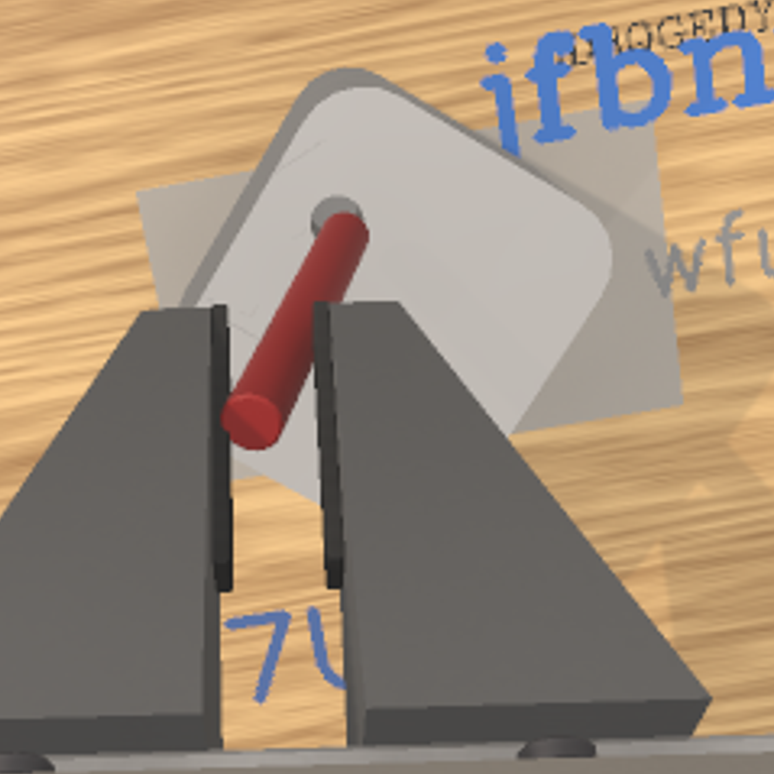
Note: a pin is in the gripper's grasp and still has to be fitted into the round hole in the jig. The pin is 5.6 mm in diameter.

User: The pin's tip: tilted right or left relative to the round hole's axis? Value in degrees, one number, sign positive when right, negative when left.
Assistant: +13
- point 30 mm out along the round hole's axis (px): (351, 274)
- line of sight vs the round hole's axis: 10 degrees
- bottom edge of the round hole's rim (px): (336, 249)

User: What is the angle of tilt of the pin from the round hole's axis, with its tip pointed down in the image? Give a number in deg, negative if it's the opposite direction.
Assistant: -10
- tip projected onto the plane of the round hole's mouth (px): (342, 222)
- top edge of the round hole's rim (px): (337, 195)
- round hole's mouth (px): (337, 222)
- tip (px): (345, 234)
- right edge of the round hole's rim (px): (364, 222)
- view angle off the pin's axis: 23 degrees
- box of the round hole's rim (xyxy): [310, 195, 363, 248]
